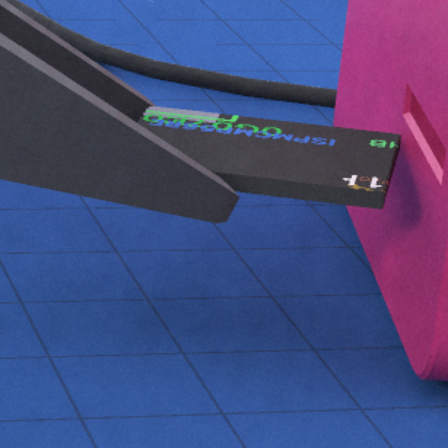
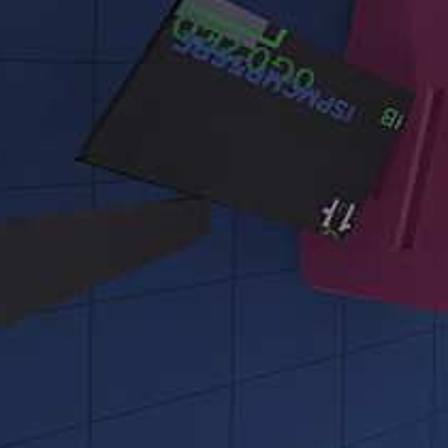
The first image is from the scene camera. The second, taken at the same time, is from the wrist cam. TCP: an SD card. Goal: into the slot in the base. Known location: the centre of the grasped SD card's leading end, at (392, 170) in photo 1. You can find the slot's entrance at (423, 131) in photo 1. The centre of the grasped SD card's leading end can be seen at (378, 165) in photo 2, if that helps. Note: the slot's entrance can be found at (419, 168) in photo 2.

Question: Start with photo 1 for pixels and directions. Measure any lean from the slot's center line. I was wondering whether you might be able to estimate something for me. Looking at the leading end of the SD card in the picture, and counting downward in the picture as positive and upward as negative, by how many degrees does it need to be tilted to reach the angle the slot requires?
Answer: -3°
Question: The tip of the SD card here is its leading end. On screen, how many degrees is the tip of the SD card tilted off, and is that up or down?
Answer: 3°, down
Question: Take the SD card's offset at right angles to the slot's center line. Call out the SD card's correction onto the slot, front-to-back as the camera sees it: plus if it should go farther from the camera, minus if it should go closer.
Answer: -1.3 mm
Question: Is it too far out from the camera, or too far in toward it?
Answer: Too far out from the camera, 1.3 mm.
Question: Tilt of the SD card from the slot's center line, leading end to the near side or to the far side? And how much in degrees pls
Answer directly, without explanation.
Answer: 14 degrees to the near side
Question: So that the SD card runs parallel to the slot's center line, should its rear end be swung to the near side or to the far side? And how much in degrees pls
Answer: 14 degrees to the near side
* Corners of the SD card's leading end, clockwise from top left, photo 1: (401, 134), (399, 150), (382, 209), (384, 192)
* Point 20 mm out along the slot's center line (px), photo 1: (254, 121)
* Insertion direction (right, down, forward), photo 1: [1.00, 0.06, 0.00]
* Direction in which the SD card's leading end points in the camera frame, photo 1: [0.96, 0.13, -0.23]
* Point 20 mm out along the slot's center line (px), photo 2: (276, 148)
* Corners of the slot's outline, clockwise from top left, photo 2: (430, 89), (442, 90), (408, 249), (396, 248)
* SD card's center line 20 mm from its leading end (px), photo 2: (240, 110)
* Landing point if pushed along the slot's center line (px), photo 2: (398, 167)
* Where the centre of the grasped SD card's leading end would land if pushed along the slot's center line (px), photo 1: (417, 171)
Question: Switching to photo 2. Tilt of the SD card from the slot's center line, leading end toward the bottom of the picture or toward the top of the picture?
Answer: Down
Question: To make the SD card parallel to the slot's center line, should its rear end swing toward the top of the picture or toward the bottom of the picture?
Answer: Down
